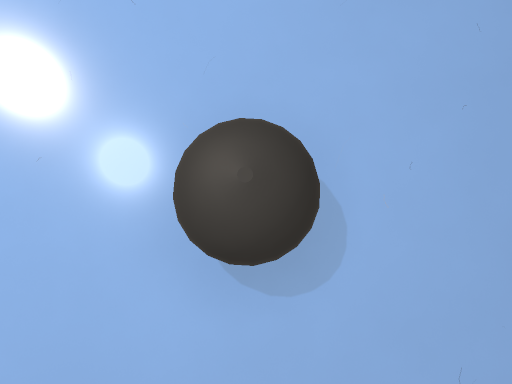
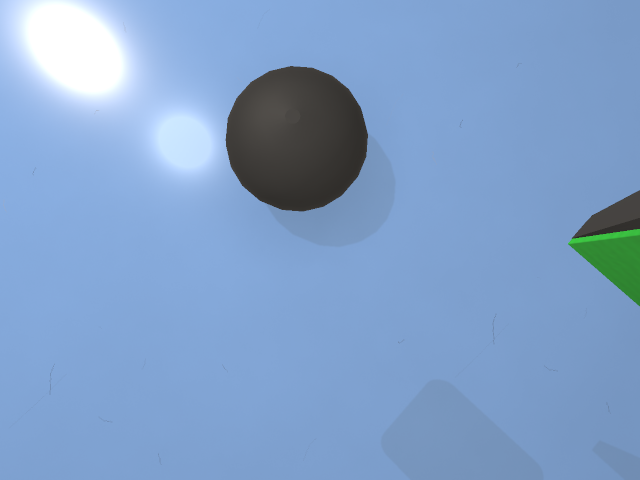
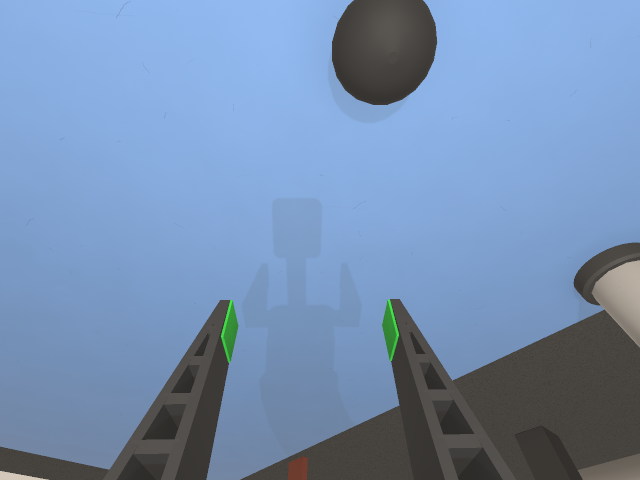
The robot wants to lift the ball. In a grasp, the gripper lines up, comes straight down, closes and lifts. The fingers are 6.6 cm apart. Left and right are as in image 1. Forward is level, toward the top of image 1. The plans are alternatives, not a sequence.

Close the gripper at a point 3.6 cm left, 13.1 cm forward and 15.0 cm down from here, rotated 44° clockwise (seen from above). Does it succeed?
No.

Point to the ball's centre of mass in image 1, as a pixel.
[246, 192]

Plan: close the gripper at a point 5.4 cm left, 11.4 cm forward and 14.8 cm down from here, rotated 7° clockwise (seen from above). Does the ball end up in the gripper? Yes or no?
No

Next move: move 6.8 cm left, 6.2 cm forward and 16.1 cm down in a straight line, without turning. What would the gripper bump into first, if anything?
The ball

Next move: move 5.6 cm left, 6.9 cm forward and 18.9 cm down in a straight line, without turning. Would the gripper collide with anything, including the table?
Yes
